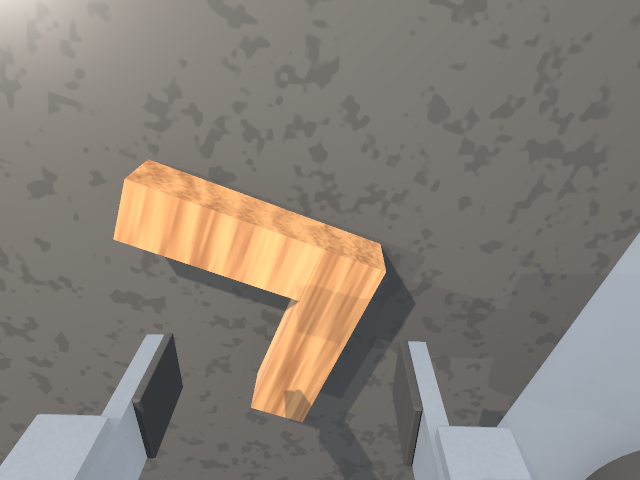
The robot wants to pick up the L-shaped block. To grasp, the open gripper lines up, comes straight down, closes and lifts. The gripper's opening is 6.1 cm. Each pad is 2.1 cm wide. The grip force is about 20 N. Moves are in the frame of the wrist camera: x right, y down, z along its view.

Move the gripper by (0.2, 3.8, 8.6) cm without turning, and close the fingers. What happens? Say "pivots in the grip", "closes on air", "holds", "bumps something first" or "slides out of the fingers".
holds
